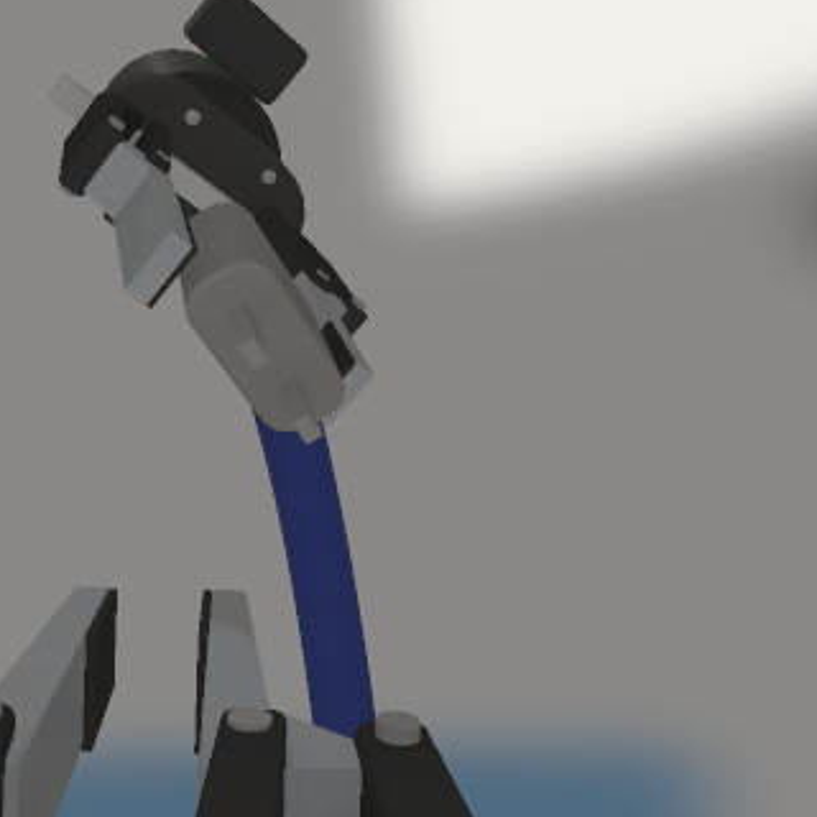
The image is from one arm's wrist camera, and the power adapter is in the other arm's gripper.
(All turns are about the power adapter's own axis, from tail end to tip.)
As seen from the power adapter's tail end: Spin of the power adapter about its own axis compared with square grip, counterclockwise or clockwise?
Counterclockwise
